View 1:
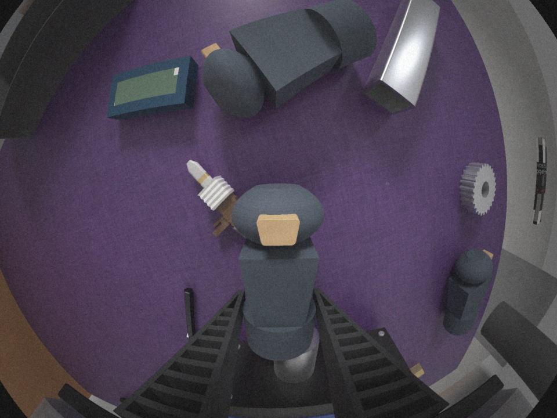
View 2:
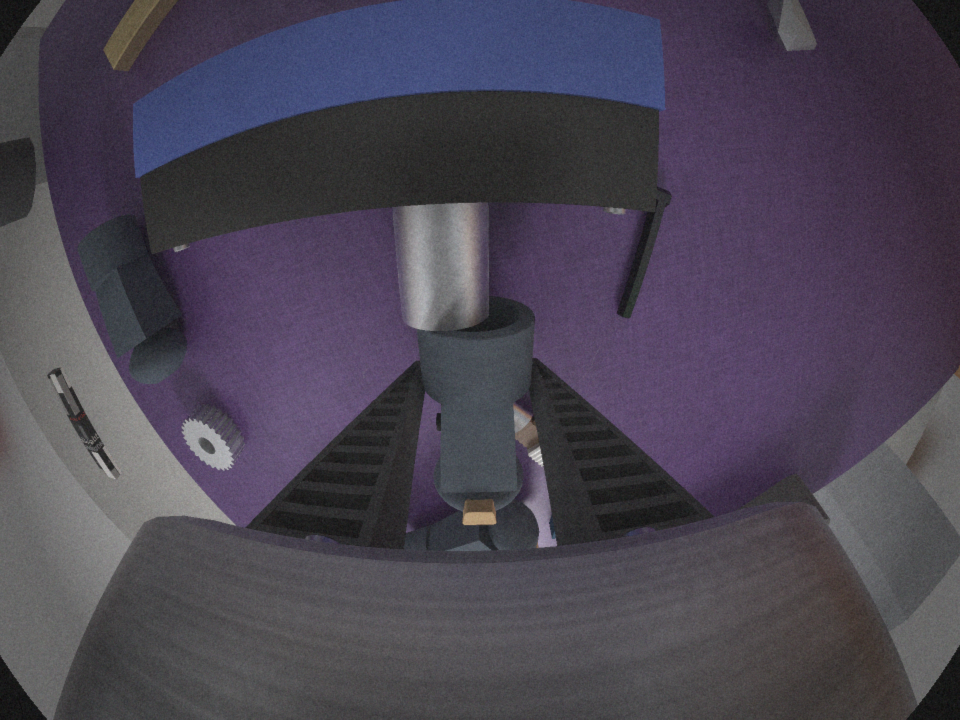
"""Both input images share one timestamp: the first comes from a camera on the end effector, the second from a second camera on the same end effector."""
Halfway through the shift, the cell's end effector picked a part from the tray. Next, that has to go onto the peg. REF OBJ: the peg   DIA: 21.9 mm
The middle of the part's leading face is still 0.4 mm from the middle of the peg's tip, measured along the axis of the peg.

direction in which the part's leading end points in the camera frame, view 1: [0.02, 0.98, 0.21]
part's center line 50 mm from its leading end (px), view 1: (278, 236)
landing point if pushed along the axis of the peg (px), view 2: (475, 312)
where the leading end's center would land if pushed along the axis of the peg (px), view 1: (279, 336)
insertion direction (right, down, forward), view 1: [0.02, 0.98, 0.22]
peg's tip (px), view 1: (296, 336)
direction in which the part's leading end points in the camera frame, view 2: [-0.02, -0.88, -0.48]
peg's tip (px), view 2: (445, 313)
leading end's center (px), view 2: (475, 313)
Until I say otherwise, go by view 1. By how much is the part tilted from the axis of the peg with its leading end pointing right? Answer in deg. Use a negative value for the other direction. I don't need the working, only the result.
0
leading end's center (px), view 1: (279, 335)
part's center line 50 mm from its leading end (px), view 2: (478, 457)
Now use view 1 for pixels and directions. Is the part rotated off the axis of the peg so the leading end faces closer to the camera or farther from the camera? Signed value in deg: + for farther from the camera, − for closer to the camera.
0
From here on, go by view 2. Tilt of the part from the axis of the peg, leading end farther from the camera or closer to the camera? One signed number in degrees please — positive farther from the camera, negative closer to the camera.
0
